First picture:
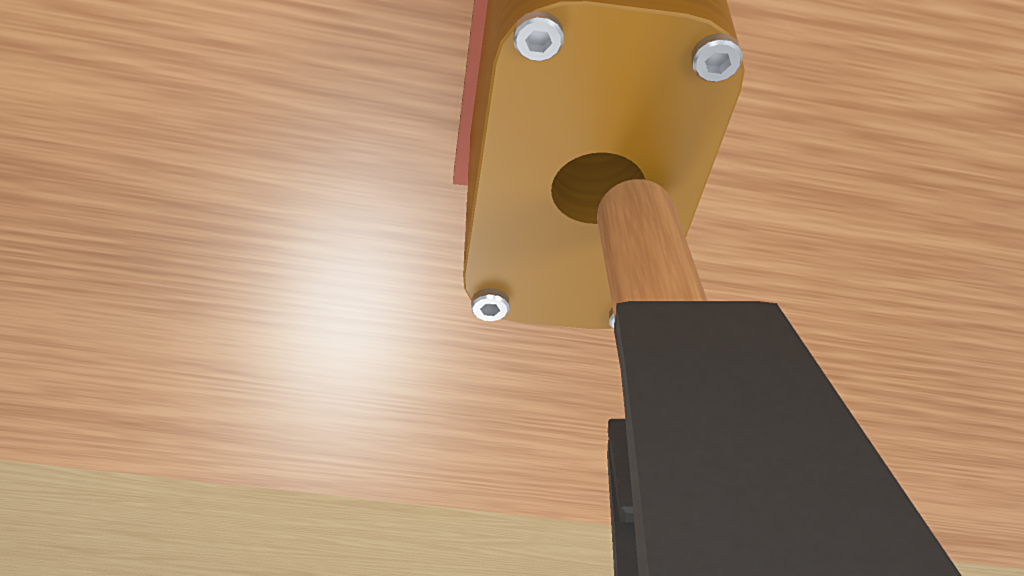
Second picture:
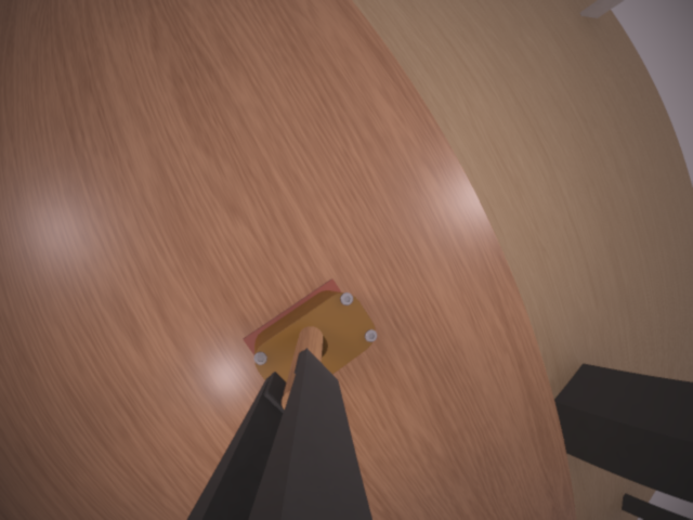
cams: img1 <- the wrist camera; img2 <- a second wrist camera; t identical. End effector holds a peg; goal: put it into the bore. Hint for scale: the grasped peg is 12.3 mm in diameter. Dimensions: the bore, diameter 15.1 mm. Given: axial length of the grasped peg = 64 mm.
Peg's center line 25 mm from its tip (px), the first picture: [655, 289]
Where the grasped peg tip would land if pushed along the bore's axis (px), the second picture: [310, 335]
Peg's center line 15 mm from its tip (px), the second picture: [309, 348]
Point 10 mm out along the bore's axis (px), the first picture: [602, 233]
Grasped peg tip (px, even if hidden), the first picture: [634, 212]
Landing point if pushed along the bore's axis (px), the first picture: [633, 201]
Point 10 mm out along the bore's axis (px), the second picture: [317, 350]
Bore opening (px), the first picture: [598, 189]

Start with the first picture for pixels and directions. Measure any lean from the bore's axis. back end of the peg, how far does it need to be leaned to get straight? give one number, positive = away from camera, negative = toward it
+18°

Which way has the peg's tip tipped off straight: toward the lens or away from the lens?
Away from the lens, by 18°.
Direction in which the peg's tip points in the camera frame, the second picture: [-0.03, -0.12, 0.99]
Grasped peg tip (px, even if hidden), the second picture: [311, 336]

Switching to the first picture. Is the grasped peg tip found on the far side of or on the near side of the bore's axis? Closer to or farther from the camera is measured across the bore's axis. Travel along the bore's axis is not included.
Far side
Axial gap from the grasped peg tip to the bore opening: 3 mm
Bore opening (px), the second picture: [314, 346]

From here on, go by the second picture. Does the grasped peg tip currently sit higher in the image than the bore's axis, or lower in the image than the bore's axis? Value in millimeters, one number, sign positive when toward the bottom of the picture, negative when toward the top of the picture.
-6

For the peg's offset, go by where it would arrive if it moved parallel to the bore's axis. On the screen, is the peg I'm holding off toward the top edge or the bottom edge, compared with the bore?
top

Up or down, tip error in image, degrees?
Up 12°
